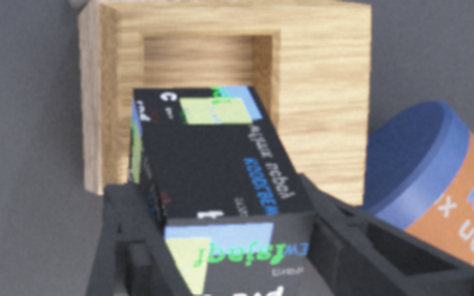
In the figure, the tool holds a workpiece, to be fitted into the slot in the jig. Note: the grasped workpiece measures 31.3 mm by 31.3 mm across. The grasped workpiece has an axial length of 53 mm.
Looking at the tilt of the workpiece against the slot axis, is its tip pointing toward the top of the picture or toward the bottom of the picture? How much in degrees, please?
up, 20°
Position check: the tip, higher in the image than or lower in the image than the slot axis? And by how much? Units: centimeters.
lower, 0.65 cm
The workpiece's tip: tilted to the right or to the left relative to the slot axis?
right
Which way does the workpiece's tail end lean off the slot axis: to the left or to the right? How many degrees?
left, 2°
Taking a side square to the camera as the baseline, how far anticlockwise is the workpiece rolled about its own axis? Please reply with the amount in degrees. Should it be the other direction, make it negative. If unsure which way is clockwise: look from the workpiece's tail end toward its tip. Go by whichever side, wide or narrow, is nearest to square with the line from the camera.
-21
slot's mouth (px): [210, 103]
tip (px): [188, 139]
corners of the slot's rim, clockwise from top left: [145, 38], [274, 34], [271, 165], [144, 172]
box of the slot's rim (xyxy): [144, 34, 274, 172]
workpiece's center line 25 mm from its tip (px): [207, 195]
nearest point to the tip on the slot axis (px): [227, 114]
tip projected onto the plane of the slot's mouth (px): [174, 127]
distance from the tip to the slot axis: 1.22 cm
